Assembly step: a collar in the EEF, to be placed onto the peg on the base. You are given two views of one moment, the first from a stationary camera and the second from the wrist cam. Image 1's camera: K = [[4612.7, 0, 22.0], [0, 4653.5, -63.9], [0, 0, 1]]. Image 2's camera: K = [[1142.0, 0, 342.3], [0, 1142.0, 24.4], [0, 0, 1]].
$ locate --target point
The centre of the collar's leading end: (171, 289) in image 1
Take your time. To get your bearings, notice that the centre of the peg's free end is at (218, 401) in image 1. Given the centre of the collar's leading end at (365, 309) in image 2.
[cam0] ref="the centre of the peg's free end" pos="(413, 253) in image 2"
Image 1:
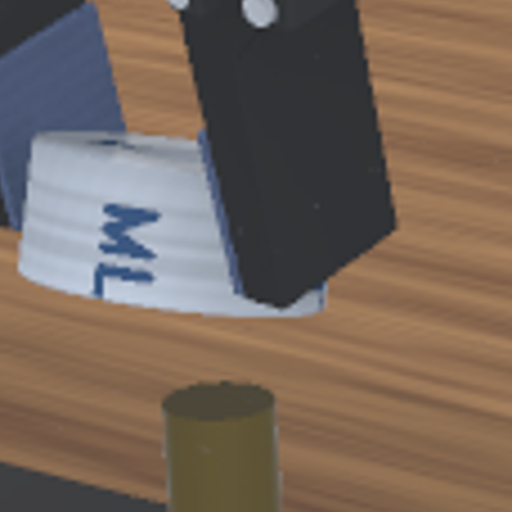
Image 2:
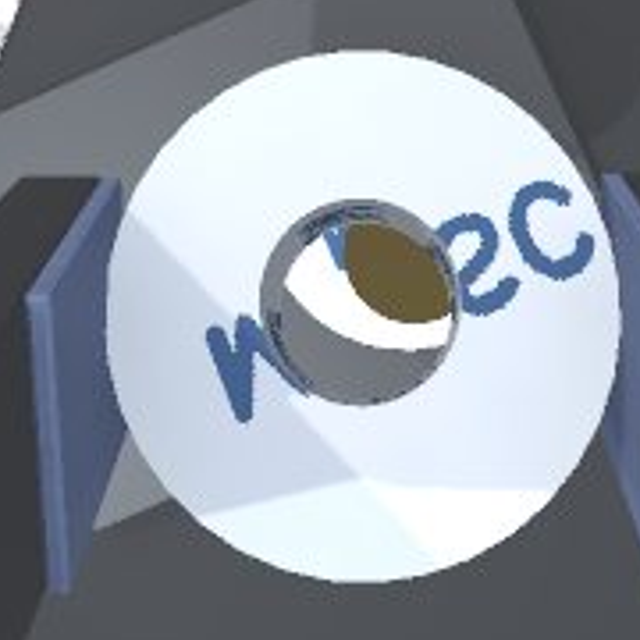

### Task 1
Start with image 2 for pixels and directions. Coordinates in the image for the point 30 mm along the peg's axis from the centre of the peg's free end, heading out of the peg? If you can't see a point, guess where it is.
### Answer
(424, 307)
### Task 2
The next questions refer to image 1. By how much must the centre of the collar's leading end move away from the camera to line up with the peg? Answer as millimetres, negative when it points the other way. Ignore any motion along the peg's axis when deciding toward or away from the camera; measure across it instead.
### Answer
-1.9
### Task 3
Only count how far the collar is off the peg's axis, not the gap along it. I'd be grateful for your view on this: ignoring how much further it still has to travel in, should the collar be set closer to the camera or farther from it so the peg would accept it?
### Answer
closer
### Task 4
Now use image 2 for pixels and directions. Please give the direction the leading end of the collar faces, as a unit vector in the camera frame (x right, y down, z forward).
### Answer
[0.04, 0.28, 0.96]
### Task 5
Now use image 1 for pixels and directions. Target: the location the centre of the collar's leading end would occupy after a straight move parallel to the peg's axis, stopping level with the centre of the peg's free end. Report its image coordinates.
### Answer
(177, 398)
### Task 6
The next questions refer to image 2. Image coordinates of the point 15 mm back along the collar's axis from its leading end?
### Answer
(361, 302)
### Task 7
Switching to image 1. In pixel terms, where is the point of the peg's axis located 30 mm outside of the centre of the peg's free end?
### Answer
(208, 197)
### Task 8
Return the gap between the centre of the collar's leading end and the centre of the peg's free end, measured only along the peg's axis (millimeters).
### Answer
16.3 mm
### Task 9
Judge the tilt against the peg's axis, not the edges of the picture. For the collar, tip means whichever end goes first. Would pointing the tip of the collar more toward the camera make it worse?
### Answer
Yes
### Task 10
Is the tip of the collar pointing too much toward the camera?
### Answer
Yes
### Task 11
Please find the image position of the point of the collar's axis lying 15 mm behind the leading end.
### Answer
(183, 183)
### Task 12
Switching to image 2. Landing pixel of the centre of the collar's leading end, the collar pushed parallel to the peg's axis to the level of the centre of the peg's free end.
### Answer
(366, 279)
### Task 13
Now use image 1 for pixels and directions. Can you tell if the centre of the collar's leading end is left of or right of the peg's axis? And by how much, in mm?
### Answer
left, 5.9 mm
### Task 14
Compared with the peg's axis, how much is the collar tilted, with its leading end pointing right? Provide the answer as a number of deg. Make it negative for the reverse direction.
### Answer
-10
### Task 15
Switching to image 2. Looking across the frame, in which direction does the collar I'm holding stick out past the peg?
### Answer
To the left.
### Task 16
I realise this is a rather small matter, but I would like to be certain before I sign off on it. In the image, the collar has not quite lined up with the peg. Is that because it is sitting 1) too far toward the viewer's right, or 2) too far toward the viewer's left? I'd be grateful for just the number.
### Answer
2
